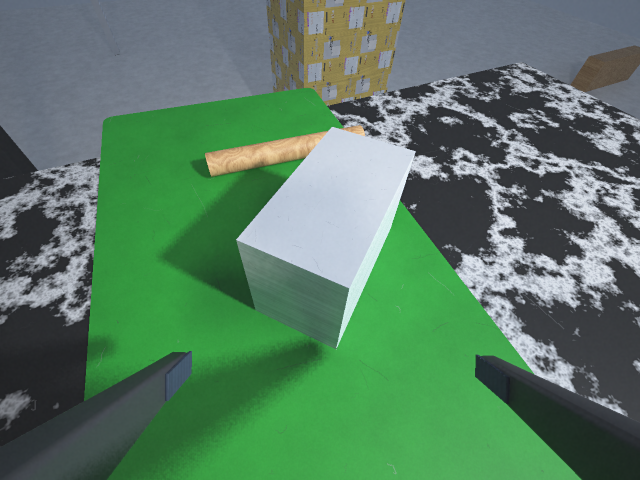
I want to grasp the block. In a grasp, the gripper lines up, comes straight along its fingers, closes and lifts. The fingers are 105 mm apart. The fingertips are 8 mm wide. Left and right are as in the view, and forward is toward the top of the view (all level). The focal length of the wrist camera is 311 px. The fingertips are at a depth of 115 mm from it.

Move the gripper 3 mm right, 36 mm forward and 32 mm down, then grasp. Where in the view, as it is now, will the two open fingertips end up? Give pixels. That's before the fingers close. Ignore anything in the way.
(232, 311) and (433, 314)

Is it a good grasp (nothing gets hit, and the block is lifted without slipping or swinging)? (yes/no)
no

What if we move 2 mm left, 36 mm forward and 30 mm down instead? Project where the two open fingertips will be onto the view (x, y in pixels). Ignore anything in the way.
(221, 309) and (424, 312)

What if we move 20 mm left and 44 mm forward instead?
(172, 262) and (402, 266)
